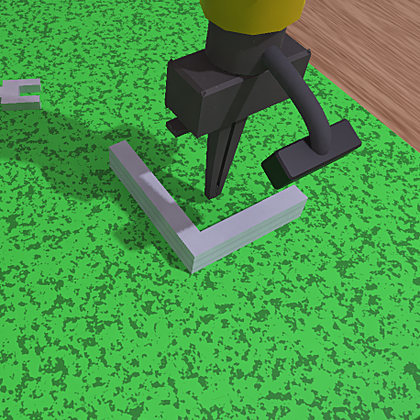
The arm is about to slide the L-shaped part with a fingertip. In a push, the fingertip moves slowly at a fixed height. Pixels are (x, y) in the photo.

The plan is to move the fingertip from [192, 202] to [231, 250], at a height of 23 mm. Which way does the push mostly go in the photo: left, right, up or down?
down

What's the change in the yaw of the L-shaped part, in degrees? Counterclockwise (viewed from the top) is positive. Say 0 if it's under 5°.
0
